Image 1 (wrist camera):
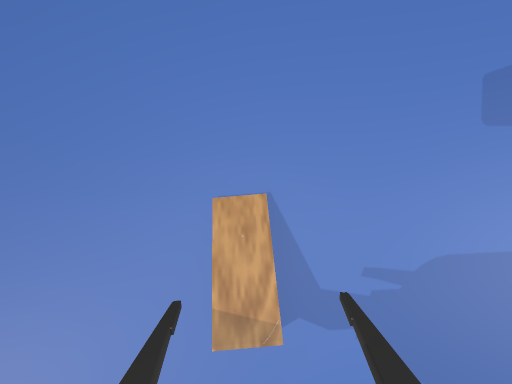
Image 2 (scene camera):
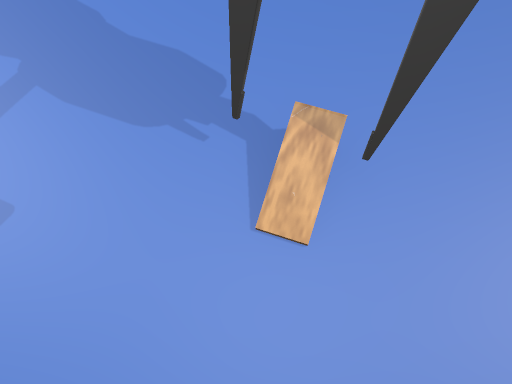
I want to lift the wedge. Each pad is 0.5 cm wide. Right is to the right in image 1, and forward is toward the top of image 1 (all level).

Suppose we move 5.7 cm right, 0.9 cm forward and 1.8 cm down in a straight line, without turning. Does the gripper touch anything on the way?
Yes.
